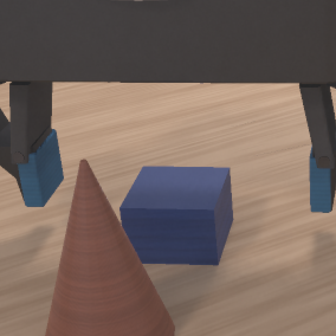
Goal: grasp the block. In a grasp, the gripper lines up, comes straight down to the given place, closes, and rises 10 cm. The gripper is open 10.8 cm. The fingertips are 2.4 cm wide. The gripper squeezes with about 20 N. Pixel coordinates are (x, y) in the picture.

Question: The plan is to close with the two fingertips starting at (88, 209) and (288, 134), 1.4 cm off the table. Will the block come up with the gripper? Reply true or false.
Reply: false
